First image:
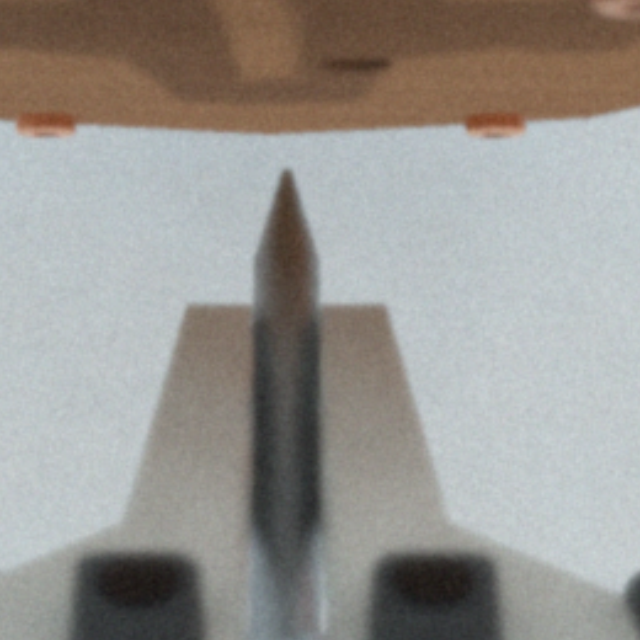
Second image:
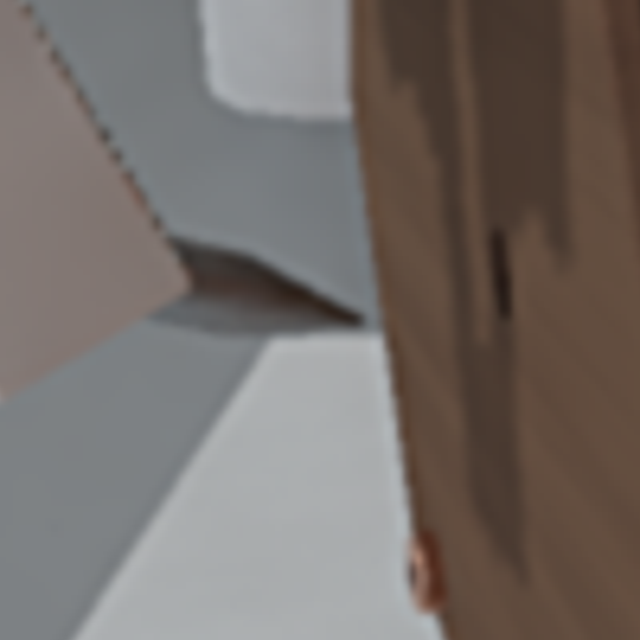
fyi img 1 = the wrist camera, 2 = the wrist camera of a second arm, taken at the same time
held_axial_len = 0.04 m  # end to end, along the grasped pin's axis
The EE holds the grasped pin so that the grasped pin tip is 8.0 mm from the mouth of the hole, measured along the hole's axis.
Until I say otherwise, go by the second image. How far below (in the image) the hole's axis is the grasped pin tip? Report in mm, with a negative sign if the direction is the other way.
+2
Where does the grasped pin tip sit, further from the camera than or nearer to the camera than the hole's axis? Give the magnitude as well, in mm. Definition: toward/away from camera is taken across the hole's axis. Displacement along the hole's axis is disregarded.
Further, 6 mm
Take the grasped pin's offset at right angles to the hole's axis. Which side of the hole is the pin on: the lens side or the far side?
the far side
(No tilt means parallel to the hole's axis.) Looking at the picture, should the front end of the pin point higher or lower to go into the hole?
higher
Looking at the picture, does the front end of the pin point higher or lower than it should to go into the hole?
lower
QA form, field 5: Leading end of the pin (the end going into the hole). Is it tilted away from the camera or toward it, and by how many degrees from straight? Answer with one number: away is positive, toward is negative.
6°
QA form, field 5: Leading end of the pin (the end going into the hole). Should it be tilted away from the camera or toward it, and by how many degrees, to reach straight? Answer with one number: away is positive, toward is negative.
-6°
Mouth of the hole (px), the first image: (356, 65)
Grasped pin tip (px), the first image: (286, 170)
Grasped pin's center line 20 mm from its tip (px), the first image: (286, 401)
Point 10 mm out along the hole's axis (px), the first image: (355, 191)
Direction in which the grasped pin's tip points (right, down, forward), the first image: [0.00, -0.95, 0.30]
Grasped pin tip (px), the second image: (361, 322)
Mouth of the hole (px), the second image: (500, 272)
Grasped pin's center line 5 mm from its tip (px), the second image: (285, 305)
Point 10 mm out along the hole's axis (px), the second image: (341, 294)
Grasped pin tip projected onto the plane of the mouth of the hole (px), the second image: (485, 305)
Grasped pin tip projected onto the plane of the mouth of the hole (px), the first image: (286, 72)
